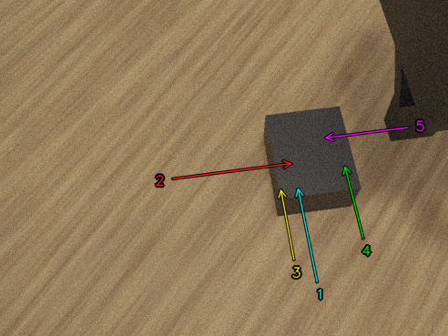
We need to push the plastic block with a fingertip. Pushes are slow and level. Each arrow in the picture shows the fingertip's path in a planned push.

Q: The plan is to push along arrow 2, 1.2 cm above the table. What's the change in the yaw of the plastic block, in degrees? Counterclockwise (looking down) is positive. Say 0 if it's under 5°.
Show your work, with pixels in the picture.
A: The push goes from [172, 178] to [290, 163].
In the picture, it goes mostly right.
The center of mass is at [308, 161].
The push's line passes through the center of mass.
Pushing right, through the center of mass, slides it with almost no turn.
Answer: 0
